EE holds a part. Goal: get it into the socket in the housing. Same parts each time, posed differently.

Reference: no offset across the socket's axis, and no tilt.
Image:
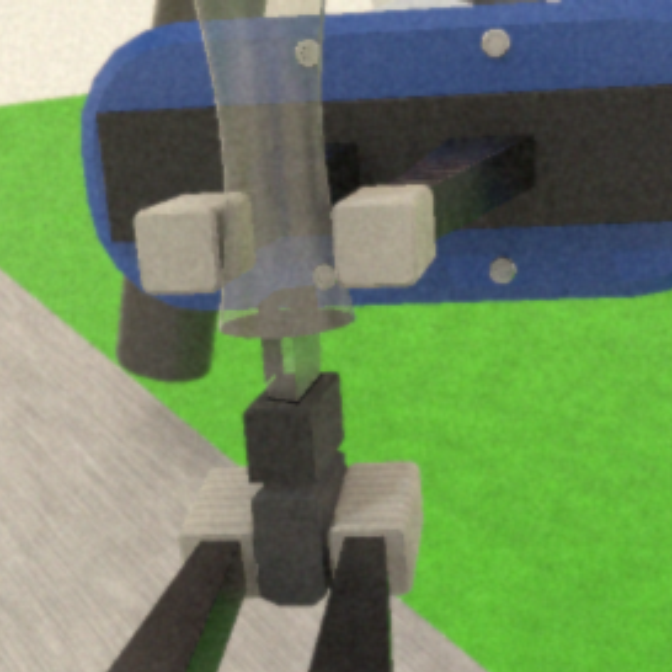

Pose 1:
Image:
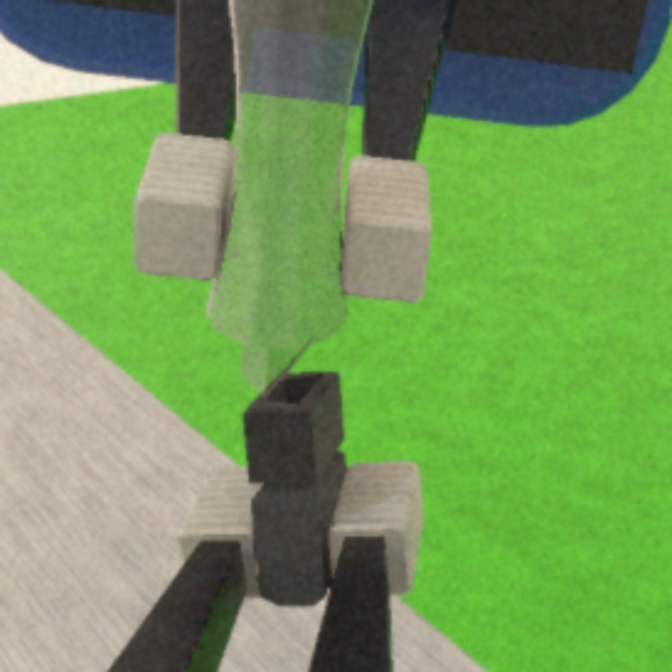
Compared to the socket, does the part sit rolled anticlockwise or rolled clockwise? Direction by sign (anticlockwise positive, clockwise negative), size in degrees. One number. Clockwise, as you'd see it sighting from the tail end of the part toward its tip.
-11
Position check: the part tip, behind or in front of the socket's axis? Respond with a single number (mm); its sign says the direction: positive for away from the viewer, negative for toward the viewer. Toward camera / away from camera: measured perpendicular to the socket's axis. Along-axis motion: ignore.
2.1
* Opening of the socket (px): (293, 389)

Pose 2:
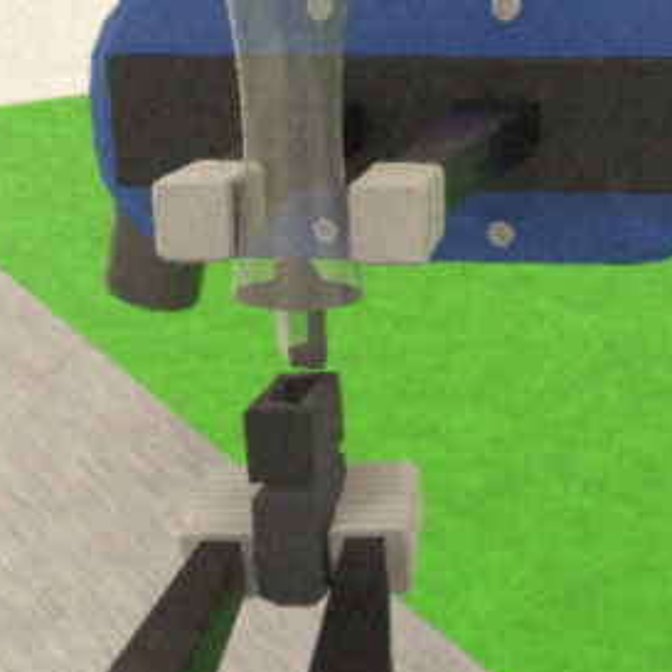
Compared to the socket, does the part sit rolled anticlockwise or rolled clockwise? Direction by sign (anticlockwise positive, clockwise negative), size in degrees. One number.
19
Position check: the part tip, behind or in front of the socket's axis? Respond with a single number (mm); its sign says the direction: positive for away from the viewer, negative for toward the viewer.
7.0
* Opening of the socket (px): (293, 389)

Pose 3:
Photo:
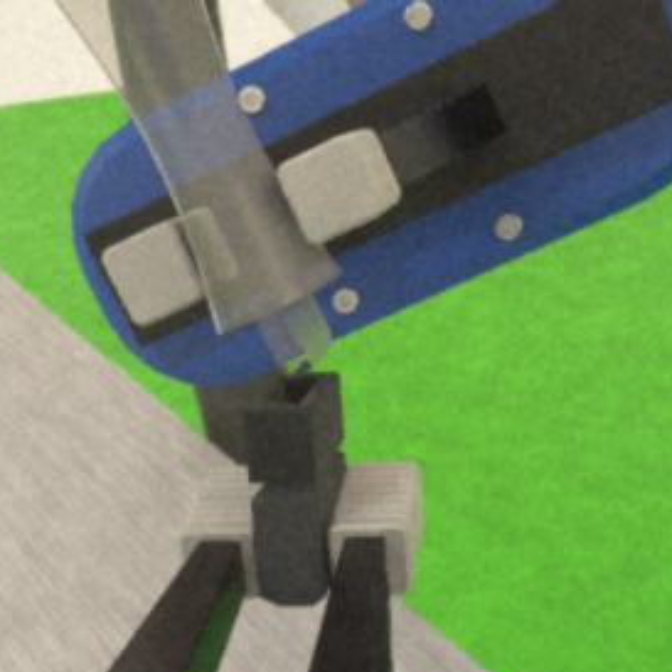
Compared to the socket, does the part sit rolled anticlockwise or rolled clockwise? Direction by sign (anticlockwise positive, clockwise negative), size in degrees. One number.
1
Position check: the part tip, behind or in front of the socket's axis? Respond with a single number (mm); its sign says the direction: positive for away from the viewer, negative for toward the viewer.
-0.8
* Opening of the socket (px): (293, 389)

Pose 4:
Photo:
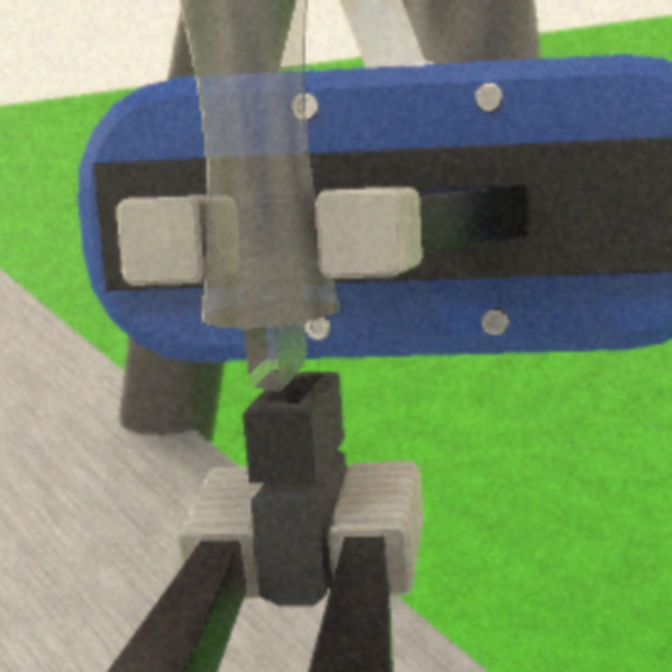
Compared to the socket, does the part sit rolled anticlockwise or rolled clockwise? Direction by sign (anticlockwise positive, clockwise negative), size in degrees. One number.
0
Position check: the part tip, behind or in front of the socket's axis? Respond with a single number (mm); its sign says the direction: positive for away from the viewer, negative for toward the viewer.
-0.7
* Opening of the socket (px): (293, 389)

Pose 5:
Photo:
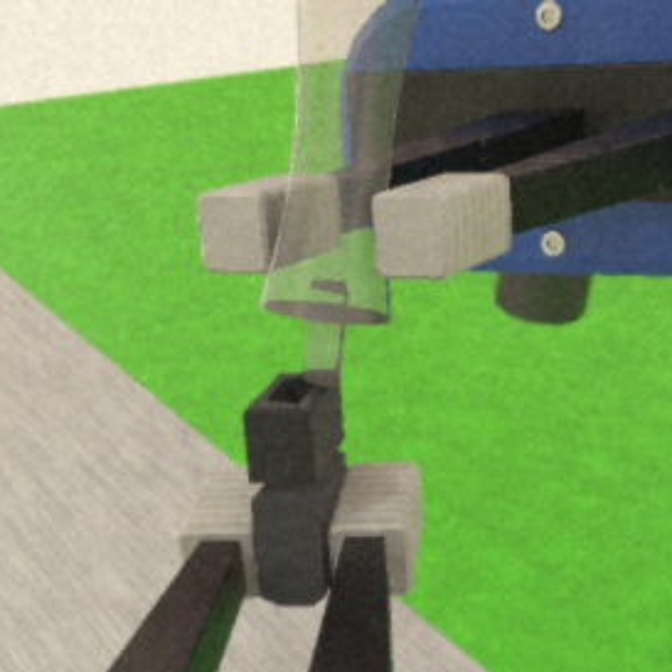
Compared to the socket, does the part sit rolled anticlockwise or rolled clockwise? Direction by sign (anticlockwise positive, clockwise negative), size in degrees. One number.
10
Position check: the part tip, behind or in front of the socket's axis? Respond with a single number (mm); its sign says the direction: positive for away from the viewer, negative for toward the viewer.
2.4
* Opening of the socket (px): (293, 389)

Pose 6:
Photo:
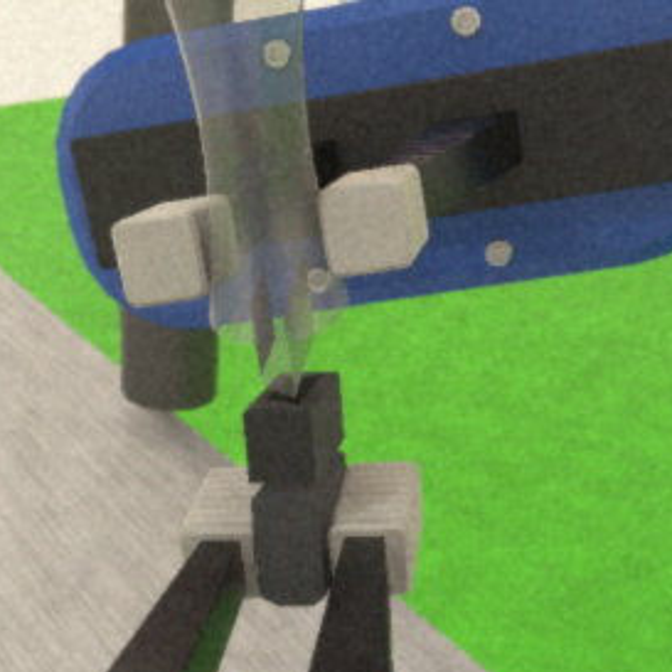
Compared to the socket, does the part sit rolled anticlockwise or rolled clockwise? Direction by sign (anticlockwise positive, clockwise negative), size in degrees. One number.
1
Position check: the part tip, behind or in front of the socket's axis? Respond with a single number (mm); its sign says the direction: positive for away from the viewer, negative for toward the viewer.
-1.7
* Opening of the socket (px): (293, 389)

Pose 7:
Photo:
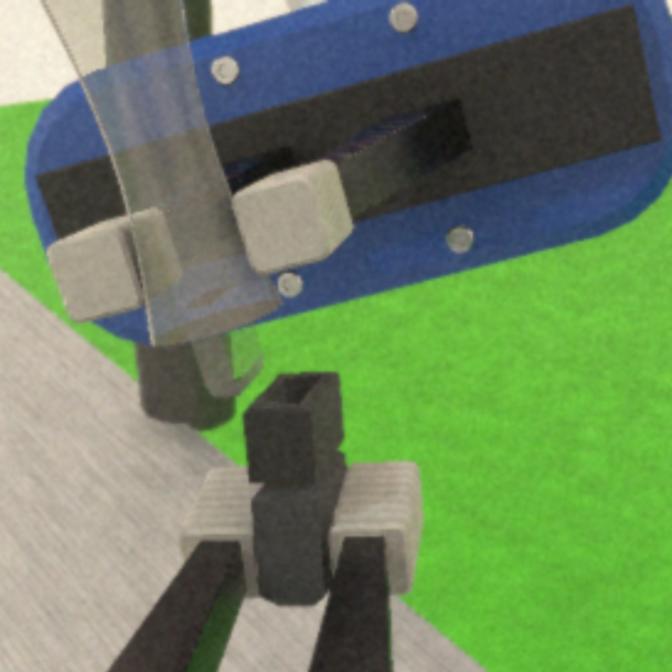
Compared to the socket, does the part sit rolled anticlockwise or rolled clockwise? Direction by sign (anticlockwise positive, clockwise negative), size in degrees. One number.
1
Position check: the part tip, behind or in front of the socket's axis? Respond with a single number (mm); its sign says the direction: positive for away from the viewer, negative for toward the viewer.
1.6
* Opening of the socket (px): (293, 389)
